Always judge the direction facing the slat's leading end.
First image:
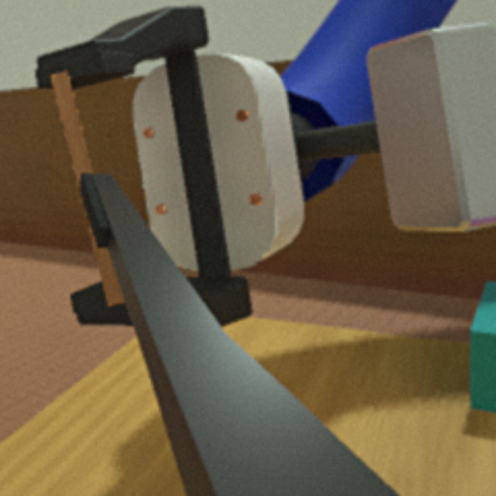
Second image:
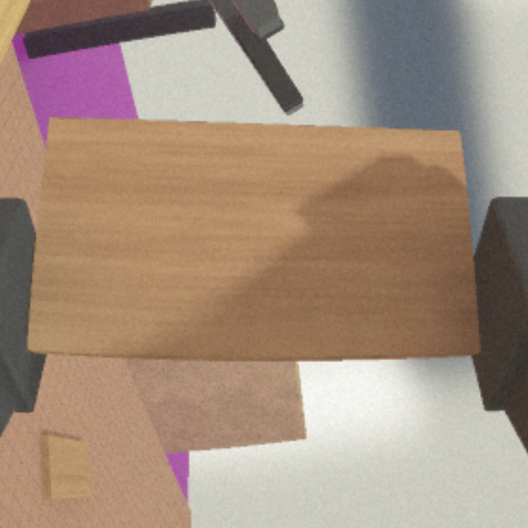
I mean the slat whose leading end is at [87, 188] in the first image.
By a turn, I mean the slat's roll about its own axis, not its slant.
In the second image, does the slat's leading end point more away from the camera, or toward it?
away

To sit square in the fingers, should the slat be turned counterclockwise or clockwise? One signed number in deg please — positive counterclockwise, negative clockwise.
-5
